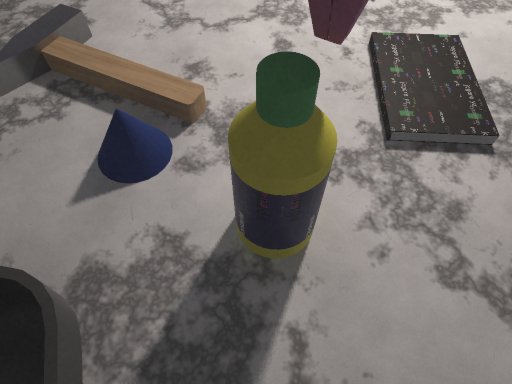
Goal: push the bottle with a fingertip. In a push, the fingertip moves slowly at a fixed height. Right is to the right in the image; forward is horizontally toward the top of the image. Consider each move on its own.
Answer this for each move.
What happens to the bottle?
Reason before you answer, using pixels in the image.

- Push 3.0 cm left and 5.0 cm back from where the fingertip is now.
Center of mass: [278, 178]
Path: [331, 36] to [277, 103]
The push is 12.6 cm up, and the edge of the base is 2.9 cm past the center of mass.
Tipping takes table friction over about 0.2, and most tables have more.
Answer: It starts to tip over.

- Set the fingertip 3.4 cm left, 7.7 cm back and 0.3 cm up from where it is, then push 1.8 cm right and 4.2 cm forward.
Center of mass: [278, 178]
Path: [270, 144] to [306, 77]
The push is 12.9 cm up, and the edge of the base is 2.9 cm past the center of mass.
Tipping takes table friction over about 0.2, and most tables have more.
Answer: It starts to tip over.
